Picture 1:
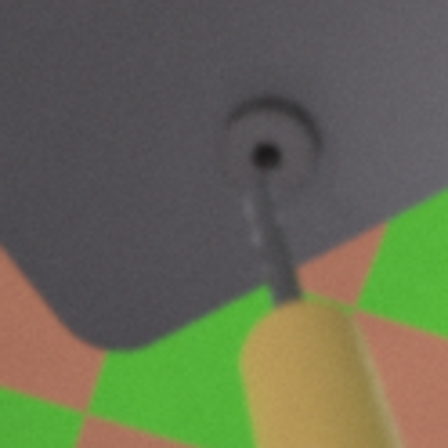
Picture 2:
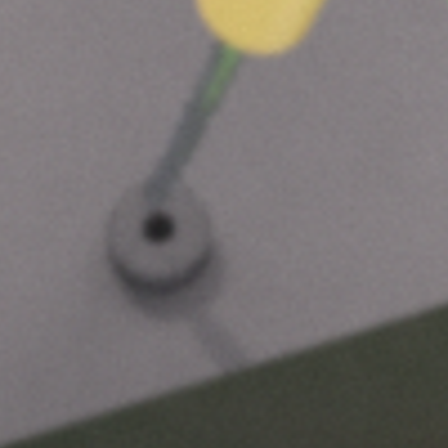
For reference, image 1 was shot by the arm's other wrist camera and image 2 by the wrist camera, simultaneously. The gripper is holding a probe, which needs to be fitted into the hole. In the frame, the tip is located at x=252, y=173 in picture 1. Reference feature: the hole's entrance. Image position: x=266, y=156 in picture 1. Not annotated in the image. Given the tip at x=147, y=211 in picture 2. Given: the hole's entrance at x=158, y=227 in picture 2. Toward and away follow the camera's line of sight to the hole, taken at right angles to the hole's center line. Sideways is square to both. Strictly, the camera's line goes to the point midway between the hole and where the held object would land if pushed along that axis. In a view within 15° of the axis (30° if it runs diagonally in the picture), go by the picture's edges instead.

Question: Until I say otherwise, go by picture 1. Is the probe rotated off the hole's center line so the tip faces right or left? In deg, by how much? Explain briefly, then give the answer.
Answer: Tip at x=252, y=173
30 mm back along its center line: x=300, y=345
If it were straight, that would be at x=178, y=381
The difference has a component of 103.5 px right
At about 14.8 px/mm, that's 103.5 / 14.8 = 7.0 mm
Its tail end leans asin(7.0 / 30) = 13° that way, so its tip points left
So: left, 13°
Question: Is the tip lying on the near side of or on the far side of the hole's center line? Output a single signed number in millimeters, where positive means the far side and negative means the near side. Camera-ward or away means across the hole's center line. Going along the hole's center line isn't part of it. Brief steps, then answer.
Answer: Picture 1: tip at x=252, y=173, hole at x=266, y=156
Picture 2: tip at x=147, y=211, hole at x=158, y=227
Let g be the gap along the axis, d the offset away from picture 1's camera, and s the offset to the right in picture 1
s ≈ -0.6 mm
In picture 1 it looks 1.7 mm out along the axis: 0.48 g + 0.88 d = 1.7
In picture 2 it looks 1.3 mm out along the axis: 0.46 g - 0.68 d - 0.57 s = 1.3
Solving: g = 2.7 mm, d = 0.4 mm
So: 0.4
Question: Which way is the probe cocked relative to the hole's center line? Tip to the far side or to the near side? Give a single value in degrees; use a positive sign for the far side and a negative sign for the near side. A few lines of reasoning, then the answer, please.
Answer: Tip at x=252, y=173
30 mm back along its center line: x=300, y=345
If it were straight, that would be at x=178, y=381
The difference has a component of 59.3 px to the near side
At about 12.49 px/mm, that's 59.3 / 12.49 = 4.7 mm
Its tail end leans asin(4.7 / 30) = 9° that way, so its tip points to the far side
So: 9
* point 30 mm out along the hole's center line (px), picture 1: x=197, y=355
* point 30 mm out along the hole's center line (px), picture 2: x=141, y=26
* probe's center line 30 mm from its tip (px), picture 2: x=248, y=12
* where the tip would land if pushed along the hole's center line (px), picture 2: x=149, y=227
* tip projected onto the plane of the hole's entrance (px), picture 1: x=257, y=158
